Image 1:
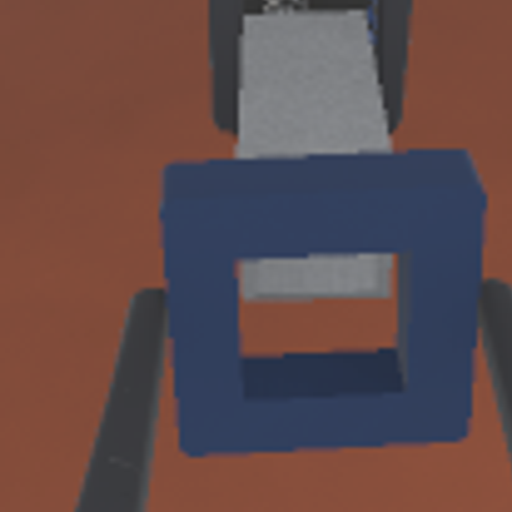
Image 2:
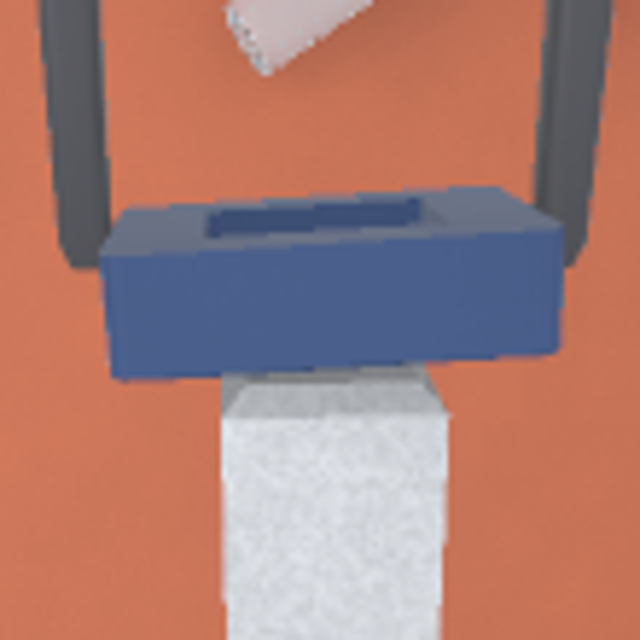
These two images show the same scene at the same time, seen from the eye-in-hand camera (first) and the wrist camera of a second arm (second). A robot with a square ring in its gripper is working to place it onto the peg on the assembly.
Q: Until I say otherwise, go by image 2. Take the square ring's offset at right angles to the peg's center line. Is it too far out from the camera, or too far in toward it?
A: Too far out from the camera, 4.6 mm.

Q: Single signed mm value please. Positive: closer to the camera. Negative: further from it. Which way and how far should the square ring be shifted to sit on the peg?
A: 4.6

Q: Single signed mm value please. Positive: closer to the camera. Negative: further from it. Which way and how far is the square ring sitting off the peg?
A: -4.6

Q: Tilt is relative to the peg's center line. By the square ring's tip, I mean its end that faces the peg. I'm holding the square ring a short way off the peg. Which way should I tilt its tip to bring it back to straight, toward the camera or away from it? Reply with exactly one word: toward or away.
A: away

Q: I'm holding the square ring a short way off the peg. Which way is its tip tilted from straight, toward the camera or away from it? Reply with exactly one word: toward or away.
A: toward

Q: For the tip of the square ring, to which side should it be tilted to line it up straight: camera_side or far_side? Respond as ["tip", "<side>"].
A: ["tip", "far_side"]

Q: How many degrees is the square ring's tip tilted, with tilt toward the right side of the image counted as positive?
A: 3.0°
